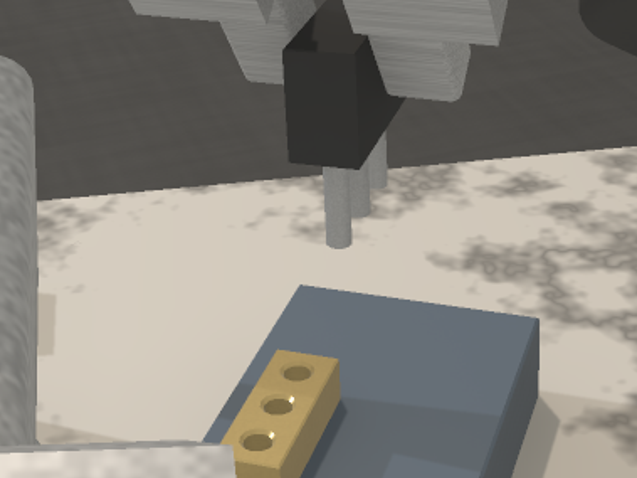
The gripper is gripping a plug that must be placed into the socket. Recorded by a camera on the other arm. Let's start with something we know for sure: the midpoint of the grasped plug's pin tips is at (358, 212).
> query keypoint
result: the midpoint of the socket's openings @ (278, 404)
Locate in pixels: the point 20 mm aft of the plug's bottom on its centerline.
(353, 115)

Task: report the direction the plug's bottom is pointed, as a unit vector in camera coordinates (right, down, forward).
[0.06, 0.93, 0.35]

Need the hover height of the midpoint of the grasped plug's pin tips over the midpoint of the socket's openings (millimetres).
42.1

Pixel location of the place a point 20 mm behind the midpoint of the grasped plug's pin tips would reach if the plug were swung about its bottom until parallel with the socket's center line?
(354, 115)

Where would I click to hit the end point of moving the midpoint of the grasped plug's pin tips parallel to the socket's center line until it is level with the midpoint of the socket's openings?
(364, 401)
